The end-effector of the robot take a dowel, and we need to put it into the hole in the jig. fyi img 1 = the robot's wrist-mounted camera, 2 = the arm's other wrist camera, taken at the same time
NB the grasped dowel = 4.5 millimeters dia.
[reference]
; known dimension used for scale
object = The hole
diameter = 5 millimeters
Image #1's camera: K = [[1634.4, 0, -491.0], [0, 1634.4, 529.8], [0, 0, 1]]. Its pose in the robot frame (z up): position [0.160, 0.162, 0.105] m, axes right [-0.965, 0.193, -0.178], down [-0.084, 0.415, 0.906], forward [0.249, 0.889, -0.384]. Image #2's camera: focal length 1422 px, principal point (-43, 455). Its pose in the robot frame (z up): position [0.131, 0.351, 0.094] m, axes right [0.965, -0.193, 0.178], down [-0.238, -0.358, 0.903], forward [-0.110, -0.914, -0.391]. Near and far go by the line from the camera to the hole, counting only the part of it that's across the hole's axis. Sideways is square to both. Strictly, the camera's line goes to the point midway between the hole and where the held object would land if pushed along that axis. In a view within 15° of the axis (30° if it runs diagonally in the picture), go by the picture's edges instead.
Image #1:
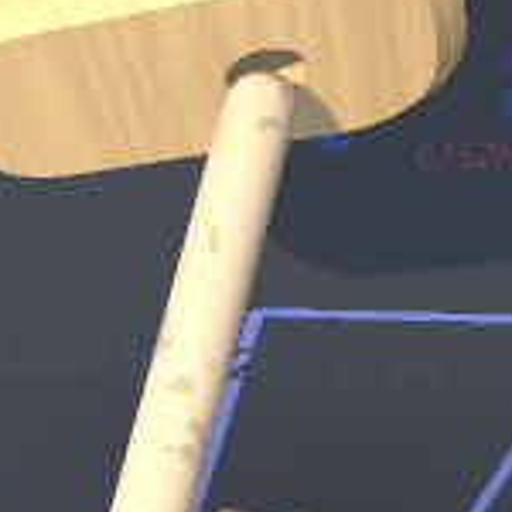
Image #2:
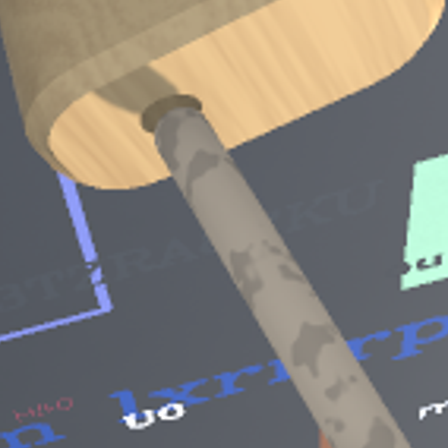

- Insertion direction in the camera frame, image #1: [0.18, -0.91, 0.38]
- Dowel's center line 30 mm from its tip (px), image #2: (350, 414)
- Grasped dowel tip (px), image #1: (267, 77)
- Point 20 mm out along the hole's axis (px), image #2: (234, 333)
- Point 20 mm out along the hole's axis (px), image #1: (267, 338)
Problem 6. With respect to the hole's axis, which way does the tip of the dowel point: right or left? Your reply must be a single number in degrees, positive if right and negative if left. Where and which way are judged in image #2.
-11.5
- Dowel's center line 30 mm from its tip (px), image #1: (155, 494)
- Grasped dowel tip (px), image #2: (171, 117)
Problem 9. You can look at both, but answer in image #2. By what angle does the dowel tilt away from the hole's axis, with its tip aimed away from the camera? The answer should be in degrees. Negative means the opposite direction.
4.7
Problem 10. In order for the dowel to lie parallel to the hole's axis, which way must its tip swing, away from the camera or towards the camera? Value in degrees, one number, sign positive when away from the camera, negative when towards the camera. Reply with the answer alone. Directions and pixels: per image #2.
-4.7
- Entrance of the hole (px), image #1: (267, 74)
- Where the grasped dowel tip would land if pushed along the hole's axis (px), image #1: (267, 74)
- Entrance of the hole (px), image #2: (170, 114)
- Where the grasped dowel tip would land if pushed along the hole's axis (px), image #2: (170, 114)
